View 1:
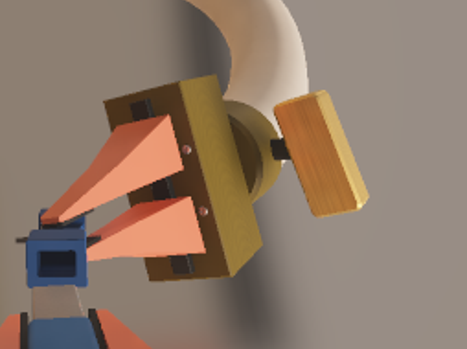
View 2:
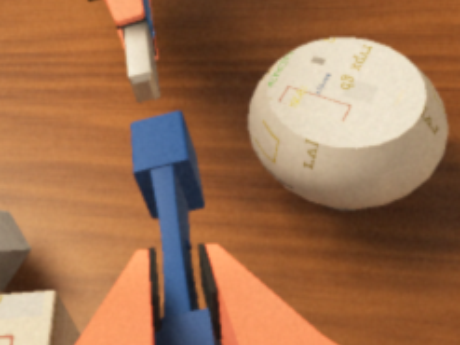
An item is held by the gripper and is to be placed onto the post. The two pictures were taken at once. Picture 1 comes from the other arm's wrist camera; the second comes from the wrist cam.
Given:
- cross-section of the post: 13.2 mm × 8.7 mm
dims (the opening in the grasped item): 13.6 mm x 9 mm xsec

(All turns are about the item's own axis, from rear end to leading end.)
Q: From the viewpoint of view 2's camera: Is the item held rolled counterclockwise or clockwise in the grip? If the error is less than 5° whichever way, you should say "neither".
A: counterclockwise

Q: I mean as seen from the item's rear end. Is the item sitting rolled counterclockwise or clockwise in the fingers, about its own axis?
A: counterclockwise

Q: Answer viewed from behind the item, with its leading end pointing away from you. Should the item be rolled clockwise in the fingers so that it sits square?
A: yes
